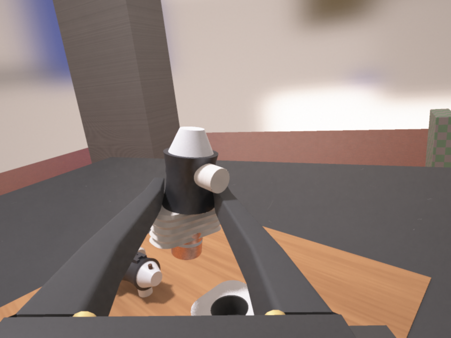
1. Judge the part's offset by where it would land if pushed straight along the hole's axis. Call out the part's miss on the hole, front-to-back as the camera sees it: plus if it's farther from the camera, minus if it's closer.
+27 mm
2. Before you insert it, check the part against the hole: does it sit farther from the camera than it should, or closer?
Farther
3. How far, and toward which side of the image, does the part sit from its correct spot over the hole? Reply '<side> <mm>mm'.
left 16mm
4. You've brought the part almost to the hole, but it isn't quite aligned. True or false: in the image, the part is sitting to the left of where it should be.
True
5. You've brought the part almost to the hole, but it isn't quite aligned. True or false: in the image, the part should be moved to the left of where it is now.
False
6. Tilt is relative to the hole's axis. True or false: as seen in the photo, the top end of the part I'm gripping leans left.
False
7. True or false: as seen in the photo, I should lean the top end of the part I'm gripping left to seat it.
True
